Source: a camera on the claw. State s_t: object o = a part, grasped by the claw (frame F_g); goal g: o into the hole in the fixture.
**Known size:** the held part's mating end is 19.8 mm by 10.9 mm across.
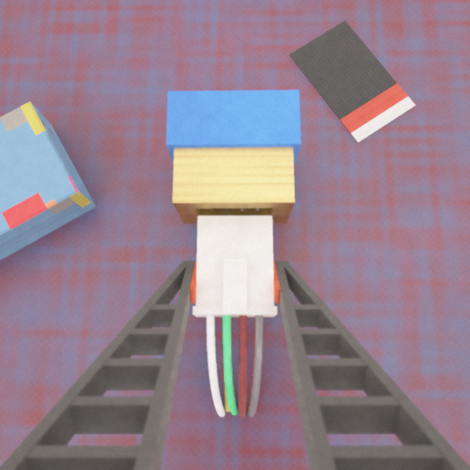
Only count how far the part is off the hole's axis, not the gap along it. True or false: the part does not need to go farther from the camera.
True
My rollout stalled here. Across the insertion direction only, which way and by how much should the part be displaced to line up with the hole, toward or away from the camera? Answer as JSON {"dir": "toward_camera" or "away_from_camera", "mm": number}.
{"dir": "toward_camera", "mm": 3.3}
